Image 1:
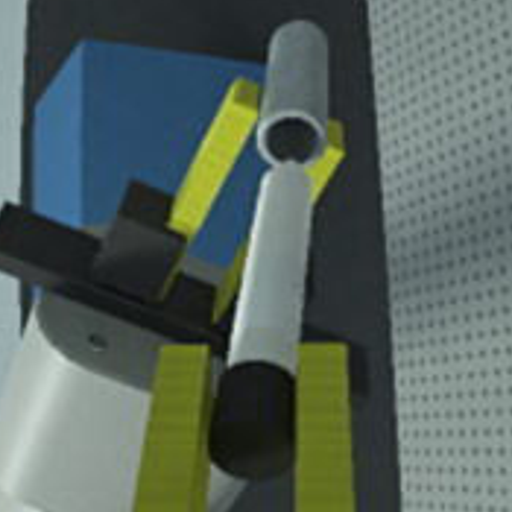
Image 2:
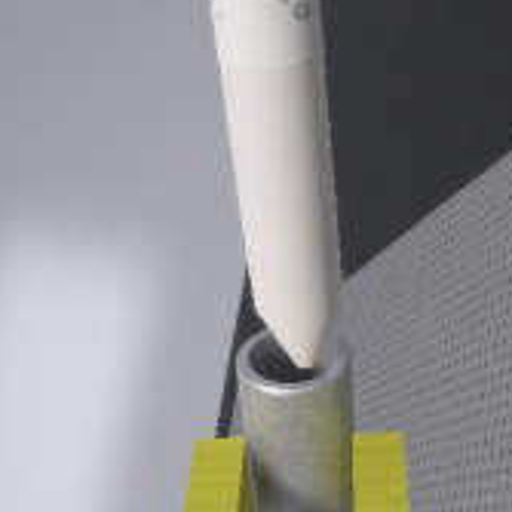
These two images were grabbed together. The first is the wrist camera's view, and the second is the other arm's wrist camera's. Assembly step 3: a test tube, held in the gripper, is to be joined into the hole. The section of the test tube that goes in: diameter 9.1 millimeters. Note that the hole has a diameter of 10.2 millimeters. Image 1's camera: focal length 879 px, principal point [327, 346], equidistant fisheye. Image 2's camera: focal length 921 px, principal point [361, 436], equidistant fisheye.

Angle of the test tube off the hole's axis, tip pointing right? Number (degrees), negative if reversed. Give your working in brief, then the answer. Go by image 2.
Tip at [306, 361]
30 mm back along its center line: [276, 101]
If it were straight, that would be at [288, 99]
The difference has a component of 11.8 px left
At about 11.18 px/mm, that's 11.8 / 11.18 = 1.1 mm
Its tail end leans asin(1.1 / 30) = 2° that way, so its tip points right
Answer: +2
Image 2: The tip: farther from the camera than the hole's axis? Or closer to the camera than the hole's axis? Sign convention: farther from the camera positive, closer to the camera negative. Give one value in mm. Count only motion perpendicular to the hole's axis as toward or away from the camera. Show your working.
Image 2: tip at [306, 361], hole at [293, 354]
Image 1: tip at [291, 164], hole at [292, 141]
Let g be the gap along the axis, d the offset away from image 2's camera, and s the offset to the right in image 2
s ≈ 1.4 mm
In image 2 it looks -0.9 mm out along the axis: 0.8 g + 0.6 d - 0.01 s = -0.9
In image 1 it looks 4.4 mm out along the axis: 0.46 g - 0.84 d + 0.28 s = 4.4
Solving: g = 1.8 mm, d = -3.8 mm
Answer: -3.8
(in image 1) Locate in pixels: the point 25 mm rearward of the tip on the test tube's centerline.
[280, 239]
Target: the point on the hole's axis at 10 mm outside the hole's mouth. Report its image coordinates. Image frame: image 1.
[290, 167]
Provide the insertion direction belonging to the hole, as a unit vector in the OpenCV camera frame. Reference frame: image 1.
[0.00, -0.65, 0.76]
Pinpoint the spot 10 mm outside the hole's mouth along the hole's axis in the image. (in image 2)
[287, 279]
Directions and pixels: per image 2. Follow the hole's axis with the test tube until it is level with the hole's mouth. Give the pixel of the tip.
[307, 374]
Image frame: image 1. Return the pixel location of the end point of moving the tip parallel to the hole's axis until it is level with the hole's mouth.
[291, 160]
